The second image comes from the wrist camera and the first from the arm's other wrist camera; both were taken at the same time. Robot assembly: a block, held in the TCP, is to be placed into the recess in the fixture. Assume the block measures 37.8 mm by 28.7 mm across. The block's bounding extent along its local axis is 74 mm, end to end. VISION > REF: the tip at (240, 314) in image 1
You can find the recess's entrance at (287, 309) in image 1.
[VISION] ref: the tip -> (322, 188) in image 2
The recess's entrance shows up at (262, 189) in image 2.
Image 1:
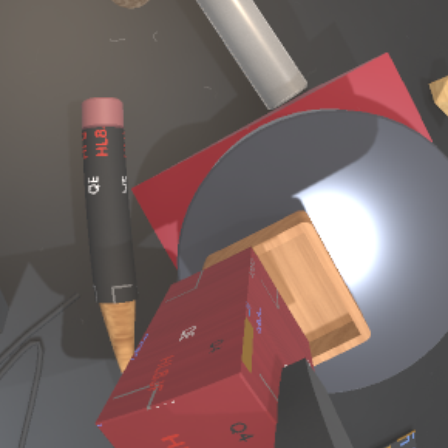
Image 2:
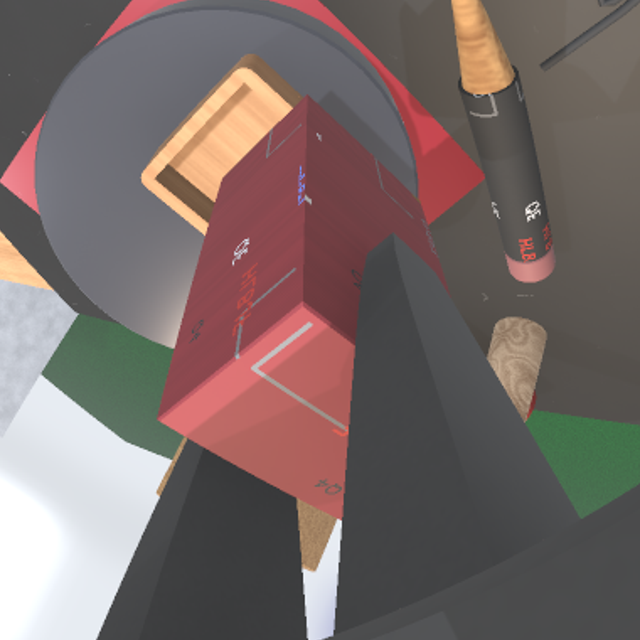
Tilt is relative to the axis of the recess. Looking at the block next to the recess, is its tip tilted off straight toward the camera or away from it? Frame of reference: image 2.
Its tip is tilted off toward the camera.

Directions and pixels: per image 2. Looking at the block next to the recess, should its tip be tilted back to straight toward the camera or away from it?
Its tip should be tilted back away from the camera.

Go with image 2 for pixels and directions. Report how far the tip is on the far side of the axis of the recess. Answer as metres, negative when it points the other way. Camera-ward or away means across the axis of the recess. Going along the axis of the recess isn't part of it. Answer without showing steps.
-0.0047

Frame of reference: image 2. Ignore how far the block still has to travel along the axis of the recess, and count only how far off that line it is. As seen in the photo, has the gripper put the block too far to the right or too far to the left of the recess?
It has put it too far to the right.

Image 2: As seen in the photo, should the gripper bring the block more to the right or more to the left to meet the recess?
It should bring it more to the left.

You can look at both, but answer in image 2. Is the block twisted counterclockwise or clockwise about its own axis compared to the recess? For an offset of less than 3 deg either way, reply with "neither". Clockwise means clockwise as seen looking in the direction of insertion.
neither

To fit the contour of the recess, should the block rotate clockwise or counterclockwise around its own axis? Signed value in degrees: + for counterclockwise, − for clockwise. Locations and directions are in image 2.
0

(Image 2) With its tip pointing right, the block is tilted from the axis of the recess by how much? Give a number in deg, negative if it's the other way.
-1

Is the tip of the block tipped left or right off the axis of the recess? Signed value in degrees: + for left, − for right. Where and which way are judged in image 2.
+1

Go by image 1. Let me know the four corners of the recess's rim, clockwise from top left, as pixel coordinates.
(209, 278), (304, 232), (361, 334), (272, 375)

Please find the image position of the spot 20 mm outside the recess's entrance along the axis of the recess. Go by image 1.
(291, 338)

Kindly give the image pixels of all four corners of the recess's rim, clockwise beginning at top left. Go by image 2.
(244, 82), (372, 200), (278, 280), (154, 178)

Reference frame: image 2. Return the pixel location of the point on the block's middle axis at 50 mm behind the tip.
(326, 326)

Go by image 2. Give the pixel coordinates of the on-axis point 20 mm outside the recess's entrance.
(254, 228)

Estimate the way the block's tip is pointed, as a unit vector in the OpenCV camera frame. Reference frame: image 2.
[-0.02, -0.54, 0.84]

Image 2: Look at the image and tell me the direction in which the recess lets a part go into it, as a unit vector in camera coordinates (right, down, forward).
[-0.01, -0.51, 0.86]

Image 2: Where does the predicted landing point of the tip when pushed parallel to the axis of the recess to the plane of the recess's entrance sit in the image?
(322, 177)

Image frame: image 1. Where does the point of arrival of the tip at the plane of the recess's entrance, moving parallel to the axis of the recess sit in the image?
(241, 306)
